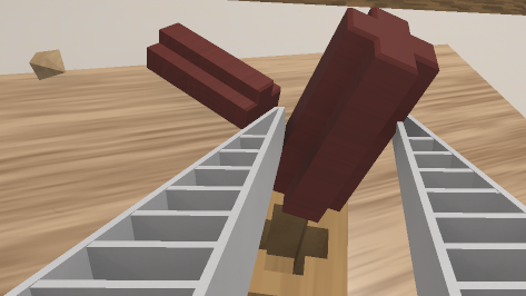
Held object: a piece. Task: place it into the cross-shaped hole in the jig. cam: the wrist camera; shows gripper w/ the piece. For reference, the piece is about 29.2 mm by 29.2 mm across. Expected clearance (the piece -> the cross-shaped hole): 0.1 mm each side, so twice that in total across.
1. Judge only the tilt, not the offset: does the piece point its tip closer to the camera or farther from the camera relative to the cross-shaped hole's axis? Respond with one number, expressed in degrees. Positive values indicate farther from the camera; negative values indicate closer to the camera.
-2
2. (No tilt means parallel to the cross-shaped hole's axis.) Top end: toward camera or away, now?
away
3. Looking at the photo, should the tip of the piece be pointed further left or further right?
It should be pointed further right.
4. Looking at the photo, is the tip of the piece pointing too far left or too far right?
It's pointing too far left.
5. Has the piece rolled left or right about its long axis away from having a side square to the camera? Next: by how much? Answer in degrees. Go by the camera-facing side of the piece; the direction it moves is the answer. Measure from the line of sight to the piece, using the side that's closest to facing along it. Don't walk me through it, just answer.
18° right
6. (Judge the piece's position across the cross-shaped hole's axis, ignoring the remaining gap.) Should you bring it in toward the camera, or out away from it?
In toward the camera
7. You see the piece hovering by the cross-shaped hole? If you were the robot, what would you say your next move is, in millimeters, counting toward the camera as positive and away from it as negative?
+12.4 mm
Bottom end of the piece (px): [301, 188]
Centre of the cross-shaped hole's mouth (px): [287, 237]
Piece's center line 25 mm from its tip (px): [330, 141]
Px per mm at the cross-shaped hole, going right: 2.8
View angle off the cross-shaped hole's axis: 38°
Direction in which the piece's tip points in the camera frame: [-0.45, 0.70, 0.56]
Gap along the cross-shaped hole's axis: 13.2 mm
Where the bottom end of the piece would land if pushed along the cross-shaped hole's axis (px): [295, 212]
